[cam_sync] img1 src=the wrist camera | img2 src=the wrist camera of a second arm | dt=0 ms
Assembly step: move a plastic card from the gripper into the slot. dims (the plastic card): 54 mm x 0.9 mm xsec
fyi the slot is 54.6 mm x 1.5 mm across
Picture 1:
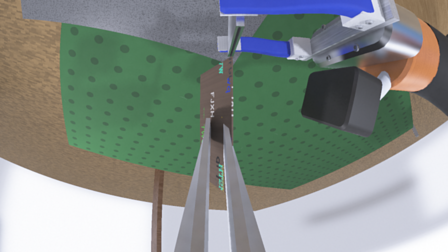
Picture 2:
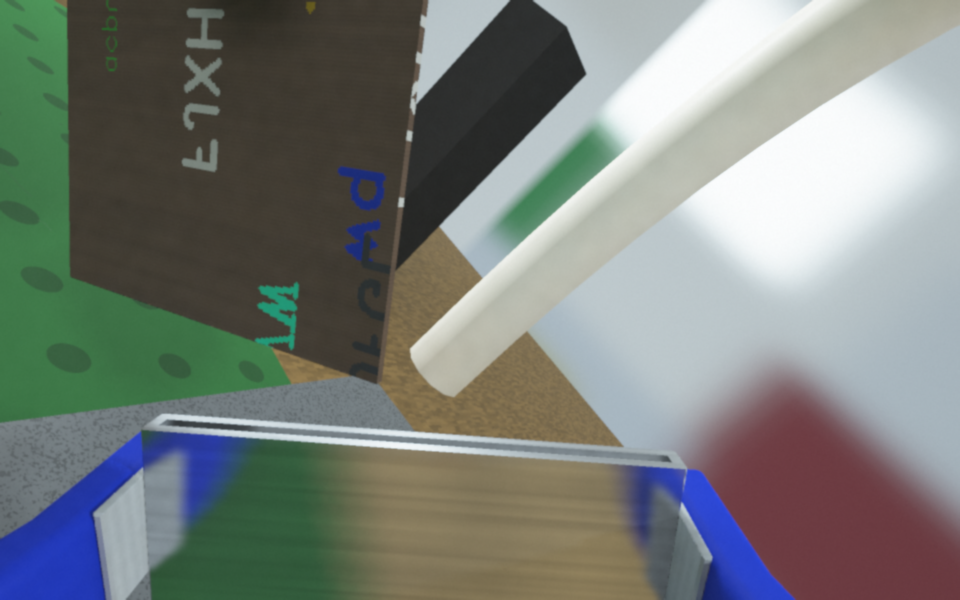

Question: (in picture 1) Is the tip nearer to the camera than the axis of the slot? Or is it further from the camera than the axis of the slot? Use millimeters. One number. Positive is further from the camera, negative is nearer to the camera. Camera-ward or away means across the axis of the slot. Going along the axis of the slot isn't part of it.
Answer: 28.5

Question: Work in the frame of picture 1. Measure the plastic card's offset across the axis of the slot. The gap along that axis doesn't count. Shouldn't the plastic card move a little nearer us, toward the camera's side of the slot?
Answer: Yes

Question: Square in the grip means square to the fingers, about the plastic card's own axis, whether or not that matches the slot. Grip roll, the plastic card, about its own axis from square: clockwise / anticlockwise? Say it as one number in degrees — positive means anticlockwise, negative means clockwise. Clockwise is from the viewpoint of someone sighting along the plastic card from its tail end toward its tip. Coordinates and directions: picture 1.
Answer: -24.4

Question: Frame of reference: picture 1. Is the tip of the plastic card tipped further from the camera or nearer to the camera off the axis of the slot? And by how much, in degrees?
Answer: further, 4.5°

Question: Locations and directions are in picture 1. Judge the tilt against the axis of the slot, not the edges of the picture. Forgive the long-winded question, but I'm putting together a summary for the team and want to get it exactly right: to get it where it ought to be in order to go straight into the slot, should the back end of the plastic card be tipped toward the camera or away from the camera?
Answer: Away

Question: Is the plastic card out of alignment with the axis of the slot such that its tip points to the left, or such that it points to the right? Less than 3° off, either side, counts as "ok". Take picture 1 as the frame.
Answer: ok

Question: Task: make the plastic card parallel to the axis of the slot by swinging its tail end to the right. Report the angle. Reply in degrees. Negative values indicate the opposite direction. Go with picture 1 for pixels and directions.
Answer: -0.8

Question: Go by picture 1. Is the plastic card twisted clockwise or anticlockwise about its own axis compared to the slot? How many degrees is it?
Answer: clockwise, 24.4°
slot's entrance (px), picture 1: (234, 45)
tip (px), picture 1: (213, 67)
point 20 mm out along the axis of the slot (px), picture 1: (233, 78)
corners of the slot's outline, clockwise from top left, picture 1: (238, 27), (241, 27), (231, 56), (229, 56)
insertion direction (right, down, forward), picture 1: [0.01, -0.99, -0.11]
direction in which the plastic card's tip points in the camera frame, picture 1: [0.00, -1.00, -0.03]
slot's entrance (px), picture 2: (417, 440)
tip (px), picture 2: (202, 322)
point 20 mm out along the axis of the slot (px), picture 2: (427, 255)
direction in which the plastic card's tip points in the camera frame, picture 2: [-0.15, 0.96, 0.21]
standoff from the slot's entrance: 7.9 mm
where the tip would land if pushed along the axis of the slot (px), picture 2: (204, 381)
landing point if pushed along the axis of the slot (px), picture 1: (214, 56)

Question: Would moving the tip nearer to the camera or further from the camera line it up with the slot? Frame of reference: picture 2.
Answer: nearer

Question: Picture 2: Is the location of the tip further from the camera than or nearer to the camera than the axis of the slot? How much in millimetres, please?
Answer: further, 20.5 mm

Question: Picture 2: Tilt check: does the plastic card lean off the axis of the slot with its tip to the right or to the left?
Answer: left

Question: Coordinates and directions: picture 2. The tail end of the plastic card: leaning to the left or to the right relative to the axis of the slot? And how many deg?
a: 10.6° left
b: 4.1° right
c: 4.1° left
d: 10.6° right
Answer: b
